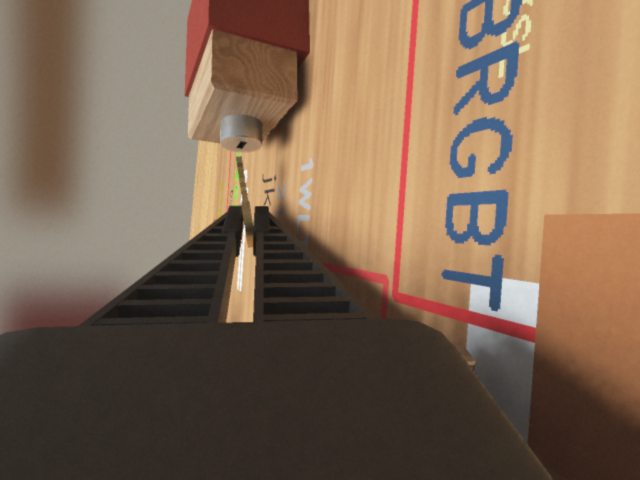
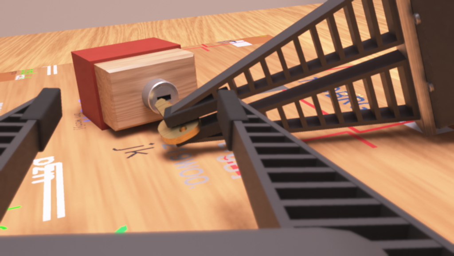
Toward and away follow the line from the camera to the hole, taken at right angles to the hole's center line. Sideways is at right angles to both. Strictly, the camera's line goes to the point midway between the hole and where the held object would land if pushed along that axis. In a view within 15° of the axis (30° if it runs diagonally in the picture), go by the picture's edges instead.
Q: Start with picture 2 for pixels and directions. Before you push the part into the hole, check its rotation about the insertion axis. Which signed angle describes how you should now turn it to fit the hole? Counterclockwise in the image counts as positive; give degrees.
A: -18°
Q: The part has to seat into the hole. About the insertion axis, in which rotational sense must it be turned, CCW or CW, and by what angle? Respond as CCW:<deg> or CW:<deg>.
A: CW:18
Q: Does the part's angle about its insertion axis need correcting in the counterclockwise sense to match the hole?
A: No.
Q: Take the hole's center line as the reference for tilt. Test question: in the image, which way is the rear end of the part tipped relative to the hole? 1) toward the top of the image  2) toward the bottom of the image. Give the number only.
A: 2
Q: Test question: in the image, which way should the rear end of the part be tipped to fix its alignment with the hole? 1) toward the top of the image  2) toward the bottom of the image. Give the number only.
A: 1
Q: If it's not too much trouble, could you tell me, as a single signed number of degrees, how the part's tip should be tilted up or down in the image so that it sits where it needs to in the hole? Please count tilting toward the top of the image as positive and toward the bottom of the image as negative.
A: -12°
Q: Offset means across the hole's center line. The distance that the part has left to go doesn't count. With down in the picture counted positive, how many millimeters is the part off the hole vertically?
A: 2.4 mm
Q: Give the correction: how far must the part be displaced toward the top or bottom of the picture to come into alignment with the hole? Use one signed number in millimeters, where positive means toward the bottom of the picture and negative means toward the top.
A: -2.4 mm
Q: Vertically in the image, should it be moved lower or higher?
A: Higher
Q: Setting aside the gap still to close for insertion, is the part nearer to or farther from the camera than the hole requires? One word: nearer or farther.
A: nearer
